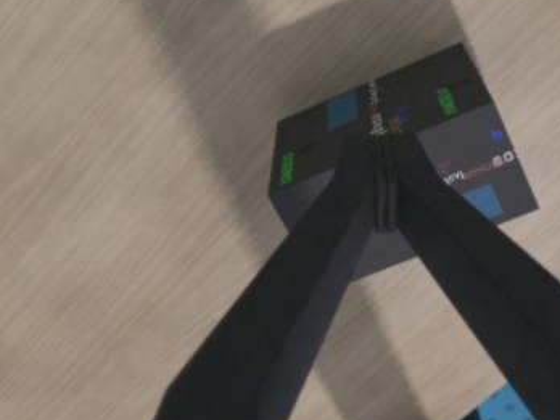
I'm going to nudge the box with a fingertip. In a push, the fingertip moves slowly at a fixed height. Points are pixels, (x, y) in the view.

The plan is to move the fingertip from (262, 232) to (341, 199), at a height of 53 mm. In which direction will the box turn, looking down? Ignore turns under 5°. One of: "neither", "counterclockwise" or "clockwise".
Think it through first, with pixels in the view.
In the view, it goes mostly right.
The center of mass is at (396, 160). Projected to the push's height, it's at (399, 176).
The push's line passes through the center of mass.
Pushing right, through the center of mass, slides it with almost no turn.
Answer: neither
